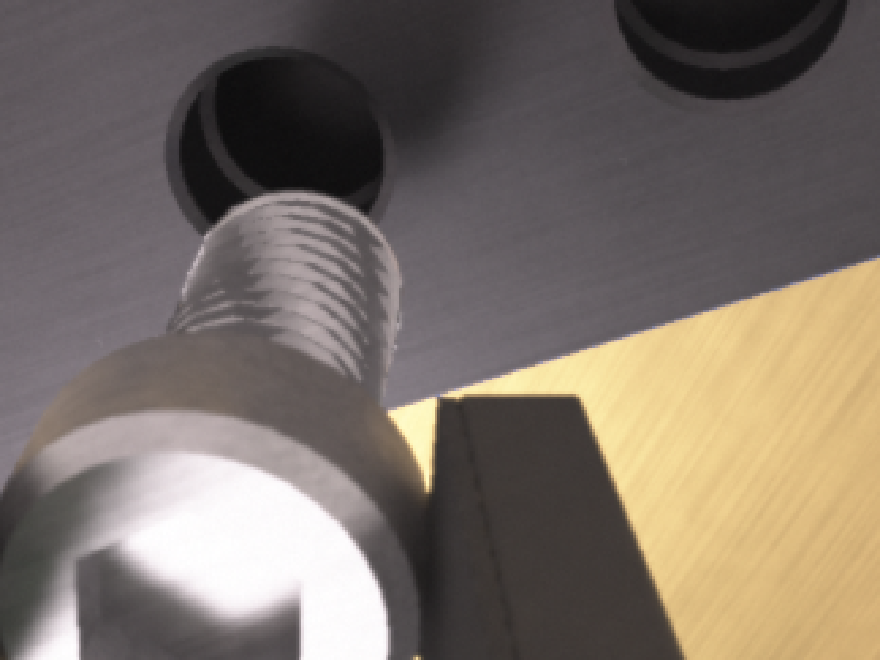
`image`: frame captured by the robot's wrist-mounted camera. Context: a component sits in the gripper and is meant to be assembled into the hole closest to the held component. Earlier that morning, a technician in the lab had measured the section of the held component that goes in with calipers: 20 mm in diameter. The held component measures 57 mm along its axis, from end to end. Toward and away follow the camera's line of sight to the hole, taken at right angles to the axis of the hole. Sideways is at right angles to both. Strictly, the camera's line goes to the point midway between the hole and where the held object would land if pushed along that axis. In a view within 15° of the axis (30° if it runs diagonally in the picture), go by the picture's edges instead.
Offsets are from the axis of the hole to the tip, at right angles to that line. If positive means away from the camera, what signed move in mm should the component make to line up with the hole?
-3 mm

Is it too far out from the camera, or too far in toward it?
Too far out from the camera, 3 mm.

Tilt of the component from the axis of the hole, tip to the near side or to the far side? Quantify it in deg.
near side, 1°

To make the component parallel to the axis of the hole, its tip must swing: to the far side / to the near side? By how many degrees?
far side, 1°
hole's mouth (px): (279, 161)
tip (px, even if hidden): (300, 284)
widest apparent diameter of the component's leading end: 193 px
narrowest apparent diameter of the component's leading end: 174 px
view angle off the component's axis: 25°
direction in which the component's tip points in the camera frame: [0.19, -0.43, 0.88]
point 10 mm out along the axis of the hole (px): (259, 194)
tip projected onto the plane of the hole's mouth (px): (331, 218)
